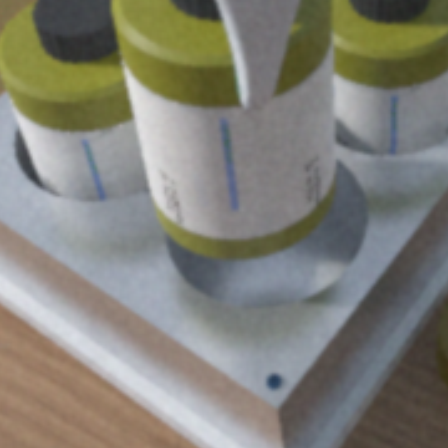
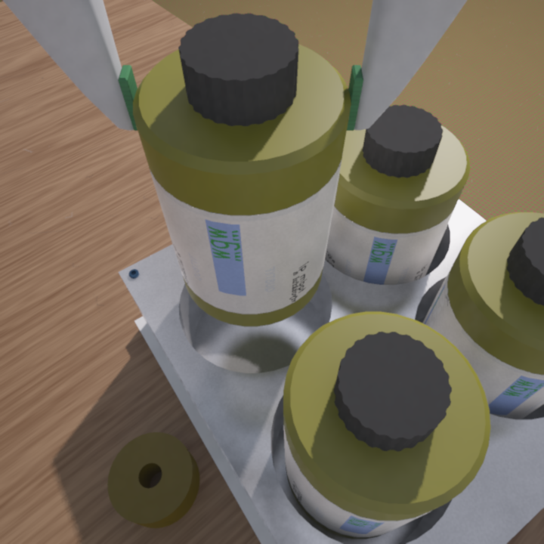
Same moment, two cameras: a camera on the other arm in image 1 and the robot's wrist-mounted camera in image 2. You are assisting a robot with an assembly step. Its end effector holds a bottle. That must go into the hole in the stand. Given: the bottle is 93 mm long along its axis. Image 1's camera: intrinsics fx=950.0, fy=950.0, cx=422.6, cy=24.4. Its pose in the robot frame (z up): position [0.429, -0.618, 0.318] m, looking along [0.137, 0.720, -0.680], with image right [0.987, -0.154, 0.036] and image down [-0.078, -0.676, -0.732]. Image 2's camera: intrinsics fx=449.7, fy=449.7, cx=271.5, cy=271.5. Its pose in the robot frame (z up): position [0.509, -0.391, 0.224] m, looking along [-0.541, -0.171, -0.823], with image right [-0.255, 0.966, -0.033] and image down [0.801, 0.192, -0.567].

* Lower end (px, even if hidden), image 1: (246, 189)
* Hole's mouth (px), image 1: (267, 217)
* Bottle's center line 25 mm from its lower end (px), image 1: (240, 134)
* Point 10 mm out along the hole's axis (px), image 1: (265, 198)
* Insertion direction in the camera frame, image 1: [-0.04, 0.73, 0.68]
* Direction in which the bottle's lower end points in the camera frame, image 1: [-0.05, 0.76, 0.65]
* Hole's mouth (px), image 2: (255, 300)
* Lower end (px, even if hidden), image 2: (253, 266)
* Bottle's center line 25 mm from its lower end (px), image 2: (250, 227)
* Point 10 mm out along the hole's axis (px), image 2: (253, 288)
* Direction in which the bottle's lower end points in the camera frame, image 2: [0.00, 0.55, 0.84]
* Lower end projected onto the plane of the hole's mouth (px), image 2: (255, 289)
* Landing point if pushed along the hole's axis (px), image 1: (251, 222)
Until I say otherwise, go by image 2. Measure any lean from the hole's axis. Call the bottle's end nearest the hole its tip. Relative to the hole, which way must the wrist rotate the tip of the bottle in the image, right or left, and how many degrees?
Right, 1.7 degrees
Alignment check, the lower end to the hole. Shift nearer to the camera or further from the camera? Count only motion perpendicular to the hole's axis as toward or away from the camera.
Nearer
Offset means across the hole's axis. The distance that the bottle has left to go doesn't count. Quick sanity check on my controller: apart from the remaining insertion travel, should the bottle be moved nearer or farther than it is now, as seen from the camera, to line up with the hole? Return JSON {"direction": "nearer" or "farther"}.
{"direction": "nearer"}
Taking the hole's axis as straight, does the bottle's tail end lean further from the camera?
No
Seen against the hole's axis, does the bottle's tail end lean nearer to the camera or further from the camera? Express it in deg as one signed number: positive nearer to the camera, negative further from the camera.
1.7
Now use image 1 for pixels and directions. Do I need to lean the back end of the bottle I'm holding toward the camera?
Yes.
